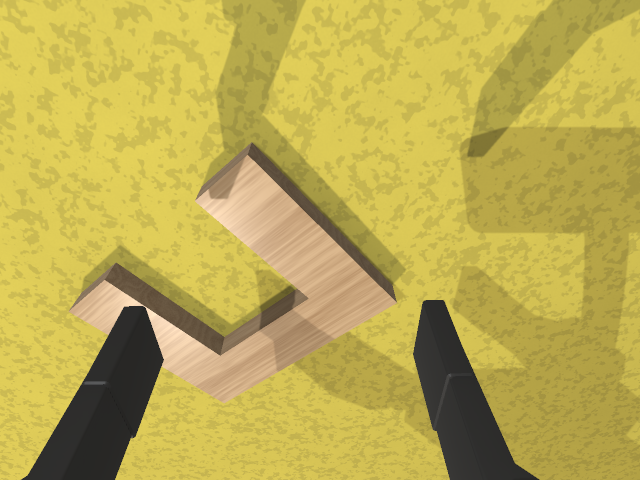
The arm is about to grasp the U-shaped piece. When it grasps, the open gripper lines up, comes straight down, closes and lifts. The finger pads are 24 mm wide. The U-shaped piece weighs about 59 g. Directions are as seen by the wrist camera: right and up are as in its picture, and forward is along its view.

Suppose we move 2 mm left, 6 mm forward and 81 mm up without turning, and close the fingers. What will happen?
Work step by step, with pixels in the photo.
Open fingertips: [157, 96] and [407, 92]
Their height above the table: 9 mm
Way in: clear.
Between the pads: nothing. They close 9 mm to the side of it.
Answer: The fingers miss it, and close on air.
